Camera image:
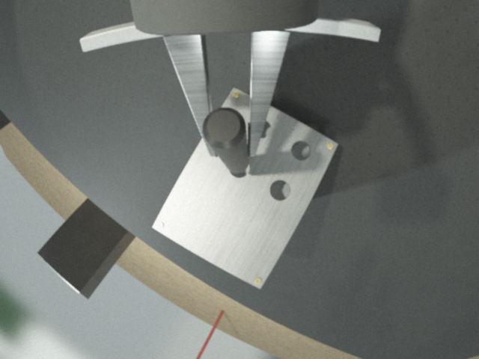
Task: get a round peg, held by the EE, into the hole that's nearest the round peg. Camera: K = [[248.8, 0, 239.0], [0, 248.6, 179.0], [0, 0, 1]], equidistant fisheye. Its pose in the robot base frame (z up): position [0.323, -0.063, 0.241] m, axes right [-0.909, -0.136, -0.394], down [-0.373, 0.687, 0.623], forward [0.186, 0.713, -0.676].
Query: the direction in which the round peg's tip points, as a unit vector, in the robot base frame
[0.11, 0.76, -0.64]

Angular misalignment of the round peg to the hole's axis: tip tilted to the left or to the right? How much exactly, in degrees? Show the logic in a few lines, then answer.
Tip at (237, 162)
50 mm back along its center line: (231, 146)
If it were straight, that would be at (234, 144)
The difference has a component of 3.7 px to the left
At about 2.13 px/mm, that's 3.7 / 2.13 = 1.7 mm
Its back end leans asin(1.7 / 50) = 2° that way, so its tip points to the right
So: Right, 2°

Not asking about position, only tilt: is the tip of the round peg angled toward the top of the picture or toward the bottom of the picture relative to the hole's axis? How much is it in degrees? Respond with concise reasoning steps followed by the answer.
Tip at (237, 162)
50 mm back along its center line: (231, 146)
If it were straight, that would be at (234, 144)
The difference has a component of 1.2 px toward the bottom of the picture
At about 2.06 px/mm, that's 1.2 / 2.06 = 0.6 mm
Its back end leans asin(0.6 / 50) = 1° that way, so its tip points toward the top of the picture
So: Up, 1°

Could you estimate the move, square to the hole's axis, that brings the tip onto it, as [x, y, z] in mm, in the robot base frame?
[-0.8, -0.1, -0.3]
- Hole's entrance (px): (239, 167)
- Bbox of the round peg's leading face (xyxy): [228, 153, 245, 170]
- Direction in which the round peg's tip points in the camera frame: [0.05, 0.09, 1.00]
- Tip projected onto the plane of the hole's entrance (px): (238, 167)
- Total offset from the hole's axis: 0.9 mm
